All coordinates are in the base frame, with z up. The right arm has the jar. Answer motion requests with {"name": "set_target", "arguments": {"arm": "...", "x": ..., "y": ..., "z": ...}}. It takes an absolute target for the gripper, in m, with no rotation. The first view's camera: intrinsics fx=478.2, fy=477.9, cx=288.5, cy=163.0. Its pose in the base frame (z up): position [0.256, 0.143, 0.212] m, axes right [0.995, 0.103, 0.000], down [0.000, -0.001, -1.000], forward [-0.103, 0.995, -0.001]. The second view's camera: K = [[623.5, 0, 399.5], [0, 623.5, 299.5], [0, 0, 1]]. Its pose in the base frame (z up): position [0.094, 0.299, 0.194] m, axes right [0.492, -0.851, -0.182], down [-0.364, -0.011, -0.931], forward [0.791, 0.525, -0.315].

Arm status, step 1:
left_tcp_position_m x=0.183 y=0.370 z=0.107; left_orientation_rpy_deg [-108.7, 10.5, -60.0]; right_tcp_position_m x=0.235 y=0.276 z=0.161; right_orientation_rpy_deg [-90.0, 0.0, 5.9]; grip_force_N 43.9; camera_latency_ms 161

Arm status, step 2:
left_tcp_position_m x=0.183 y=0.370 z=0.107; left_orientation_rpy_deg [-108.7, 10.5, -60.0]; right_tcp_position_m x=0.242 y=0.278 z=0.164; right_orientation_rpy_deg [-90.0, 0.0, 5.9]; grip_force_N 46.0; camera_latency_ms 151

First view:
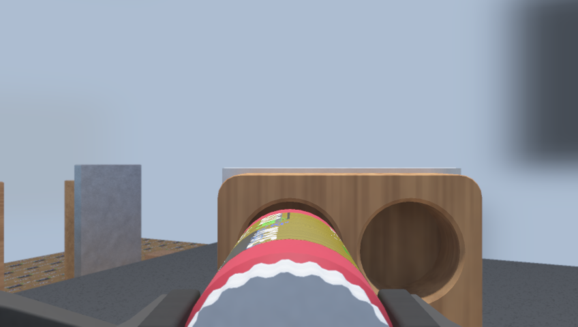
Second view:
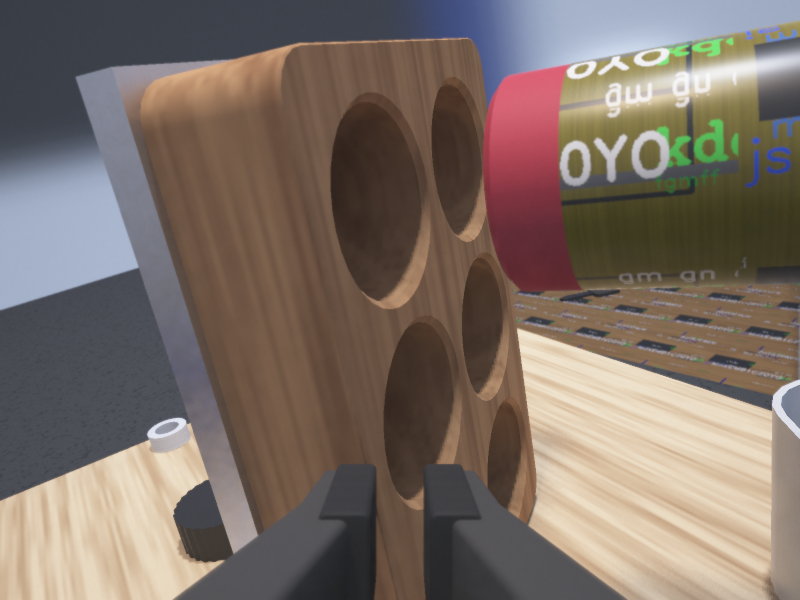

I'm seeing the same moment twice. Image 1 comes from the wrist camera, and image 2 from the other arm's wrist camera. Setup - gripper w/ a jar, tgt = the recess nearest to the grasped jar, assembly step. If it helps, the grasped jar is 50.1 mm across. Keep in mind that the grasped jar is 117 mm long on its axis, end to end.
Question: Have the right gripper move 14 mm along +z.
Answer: {"name": "set_target", "arguments": {"arm": "right", "x": 0.242, "y": 0.278, "z": 0.178}}

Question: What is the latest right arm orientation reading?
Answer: [-90.0, 0.0, 5.9]

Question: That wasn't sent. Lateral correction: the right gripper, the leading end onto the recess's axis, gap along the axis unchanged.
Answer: {"name": "set_target", "arguments": {"arm": "right", "x": 0.242, "y": 0.278, "z": 0.163}}

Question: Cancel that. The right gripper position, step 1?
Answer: x=0.235 y=0.276 z=0.161
